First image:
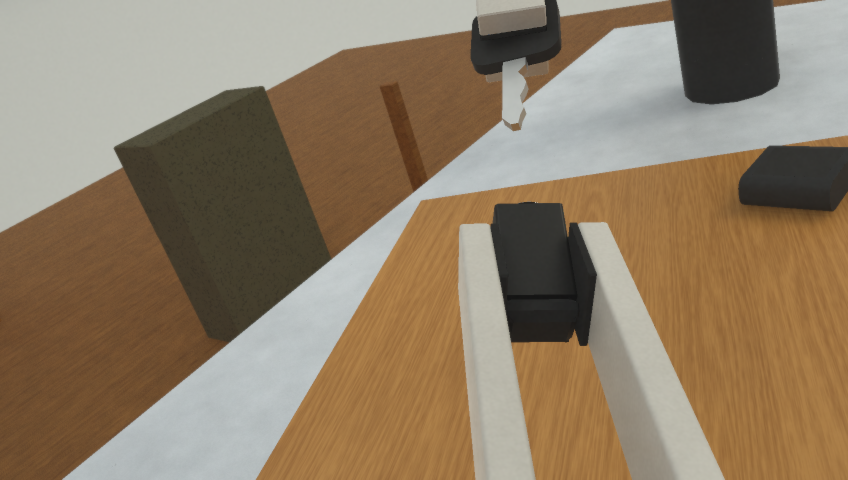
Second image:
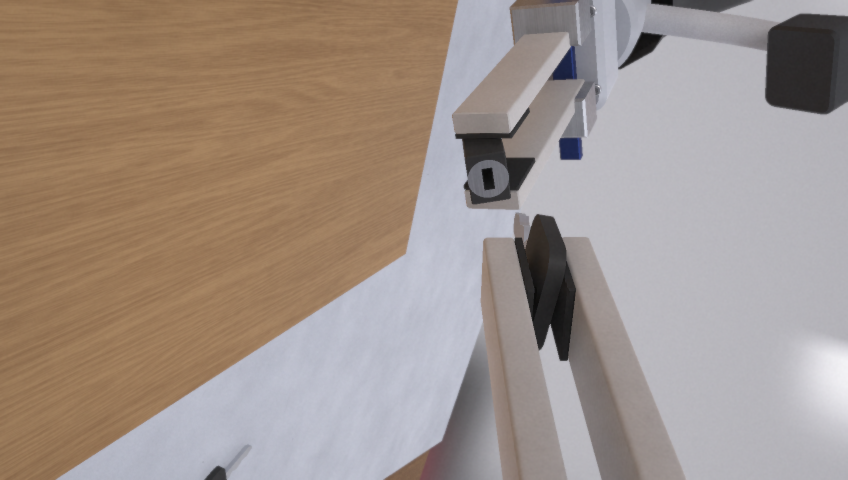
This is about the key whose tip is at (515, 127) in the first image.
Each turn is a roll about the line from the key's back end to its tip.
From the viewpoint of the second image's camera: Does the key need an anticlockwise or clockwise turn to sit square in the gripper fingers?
Anticlockwise
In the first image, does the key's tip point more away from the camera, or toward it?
Toward
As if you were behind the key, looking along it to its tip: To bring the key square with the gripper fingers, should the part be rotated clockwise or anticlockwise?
Anticlockwise
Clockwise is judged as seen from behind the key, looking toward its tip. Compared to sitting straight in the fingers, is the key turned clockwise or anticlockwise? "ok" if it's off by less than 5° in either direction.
Clockwise
